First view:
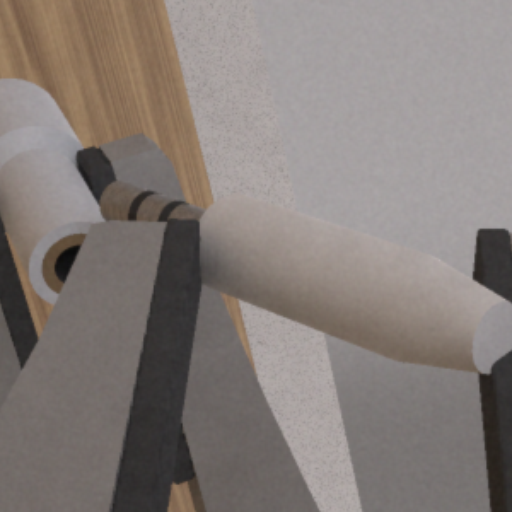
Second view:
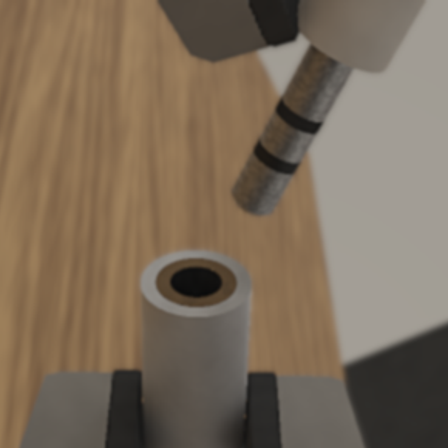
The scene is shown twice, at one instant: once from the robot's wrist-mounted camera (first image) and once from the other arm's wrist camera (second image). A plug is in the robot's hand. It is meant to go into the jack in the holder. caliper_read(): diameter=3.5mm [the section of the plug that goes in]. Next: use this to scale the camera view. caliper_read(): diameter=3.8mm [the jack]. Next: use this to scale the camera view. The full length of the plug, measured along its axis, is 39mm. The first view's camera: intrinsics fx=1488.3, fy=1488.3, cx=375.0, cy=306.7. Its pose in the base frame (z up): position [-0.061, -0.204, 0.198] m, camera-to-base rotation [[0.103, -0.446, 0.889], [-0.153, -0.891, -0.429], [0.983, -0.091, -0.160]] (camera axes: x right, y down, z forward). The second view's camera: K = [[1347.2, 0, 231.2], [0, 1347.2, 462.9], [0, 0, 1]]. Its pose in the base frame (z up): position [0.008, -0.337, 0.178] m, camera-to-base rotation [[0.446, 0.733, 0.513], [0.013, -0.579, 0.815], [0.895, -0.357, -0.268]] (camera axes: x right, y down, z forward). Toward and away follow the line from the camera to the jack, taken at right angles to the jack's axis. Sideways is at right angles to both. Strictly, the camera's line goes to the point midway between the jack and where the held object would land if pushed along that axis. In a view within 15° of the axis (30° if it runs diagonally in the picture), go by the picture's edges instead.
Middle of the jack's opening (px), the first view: (77, 265)
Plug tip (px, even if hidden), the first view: (113, 200)
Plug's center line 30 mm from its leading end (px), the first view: (388, 299)
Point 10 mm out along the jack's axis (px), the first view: (108, 324)
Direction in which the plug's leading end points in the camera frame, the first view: [-0.72, -0.26, 0.64]
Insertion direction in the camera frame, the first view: [-0.40, -0.48, 0.78]
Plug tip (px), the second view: (249, 205)
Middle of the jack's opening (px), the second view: (196, 282)
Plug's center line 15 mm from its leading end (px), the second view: (347, 28)
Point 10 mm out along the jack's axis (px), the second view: (198, 160)
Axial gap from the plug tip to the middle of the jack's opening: 3 mm
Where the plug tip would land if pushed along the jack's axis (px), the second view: (247, 234)
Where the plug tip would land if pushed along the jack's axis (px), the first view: (105, 187)
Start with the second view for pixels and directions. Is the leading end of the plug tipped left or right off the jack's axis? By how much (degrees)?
Left, 24 deg
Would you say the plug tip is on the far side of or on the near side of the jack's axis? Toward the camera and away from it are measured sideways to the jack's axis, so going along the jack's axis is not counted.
Far side
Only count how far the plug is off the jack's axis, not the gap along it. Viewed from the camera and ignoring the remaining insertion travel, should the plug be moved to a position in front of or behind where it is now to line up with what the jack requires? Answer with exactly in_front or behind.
in_front
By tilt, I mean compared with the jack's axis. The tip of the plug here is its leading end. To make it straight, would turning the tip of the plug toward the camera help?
No
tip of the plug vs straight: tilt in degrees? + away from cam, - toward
-4°
